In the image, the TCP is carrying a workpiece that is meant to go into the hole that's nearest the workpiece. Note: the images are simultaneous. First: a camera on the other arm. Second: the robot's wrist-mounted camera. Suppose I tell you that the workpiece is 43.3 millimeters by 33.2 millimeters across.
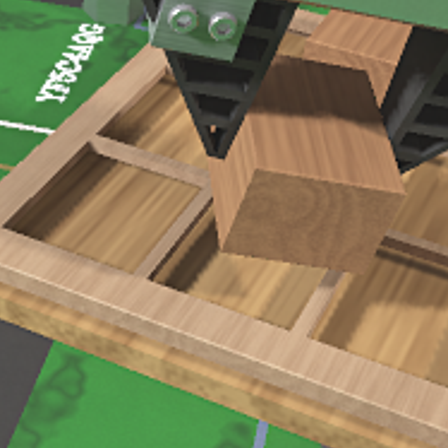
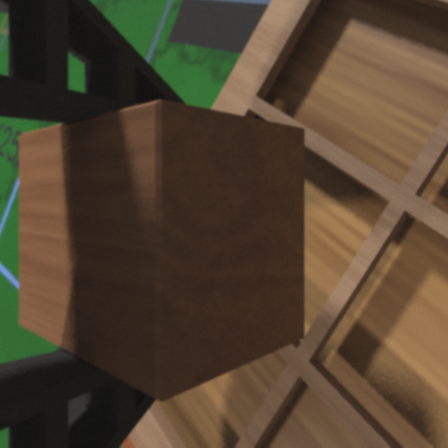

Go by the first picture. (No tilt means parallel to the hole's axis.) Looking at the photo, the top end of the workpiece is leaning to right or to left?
right

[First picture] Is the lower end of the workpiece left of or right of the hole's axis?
Right

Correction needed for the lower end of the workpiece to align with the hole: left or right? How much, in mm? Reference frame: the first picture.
3.9 mm left

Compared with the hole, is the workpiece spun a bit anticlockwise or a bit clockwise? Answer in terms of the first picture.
anticlockwise

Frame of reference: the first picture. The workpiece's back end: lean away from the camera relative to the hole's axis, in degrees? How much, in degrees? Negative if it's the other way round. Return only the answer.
-4.0

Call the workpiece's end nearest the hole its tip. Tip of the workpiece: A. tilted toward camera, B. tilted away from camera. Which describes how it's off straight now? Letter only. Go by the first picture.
B

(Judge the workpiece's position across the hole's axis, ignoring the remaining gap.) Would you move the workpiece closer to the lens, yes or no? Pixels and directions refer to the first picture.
Yes

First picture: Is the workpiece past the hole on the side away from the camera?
Yes

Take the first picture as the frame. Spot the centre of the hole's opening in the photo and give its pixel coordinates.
(253, 251)

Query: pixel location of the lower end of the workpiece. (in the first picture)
(278, 198)

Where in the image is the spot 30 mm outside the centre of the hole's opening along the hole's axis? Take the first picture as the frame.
(269, 145)

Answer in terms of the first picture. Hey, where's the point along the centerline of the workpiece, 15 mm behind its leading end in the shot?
(300, 149)

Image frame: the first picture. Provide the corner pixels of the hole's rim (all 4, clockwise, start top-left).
(222, 183), (353, 225), (290, 331), (146, 279)

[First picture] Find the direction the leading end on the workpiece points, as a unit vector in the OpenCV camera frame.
[-0.24, 0.73, 0.64]

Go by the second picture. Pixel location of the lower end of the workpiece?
(219, 226)

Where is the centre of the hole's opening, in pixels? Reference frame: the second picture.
(270, 216)

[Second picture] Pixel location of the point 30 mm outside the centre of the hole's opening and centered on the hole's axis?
(154, 190)

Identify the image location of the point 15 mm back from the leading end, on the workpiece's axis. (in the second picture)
(142, 232)

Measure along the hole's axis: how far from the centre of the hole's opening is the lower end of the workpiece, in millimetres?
15.3 mm

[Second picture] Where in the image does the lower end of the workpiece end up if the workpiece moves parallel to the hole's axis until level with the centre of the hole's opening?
(268, 234)

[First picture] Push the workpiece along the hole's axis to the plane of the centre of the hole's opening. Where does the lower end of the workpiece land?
(270, 251)

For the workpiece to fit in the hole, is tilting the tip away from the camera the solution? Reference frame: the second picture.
Yes

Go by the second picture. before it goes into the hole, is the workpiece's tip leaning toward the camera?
yes
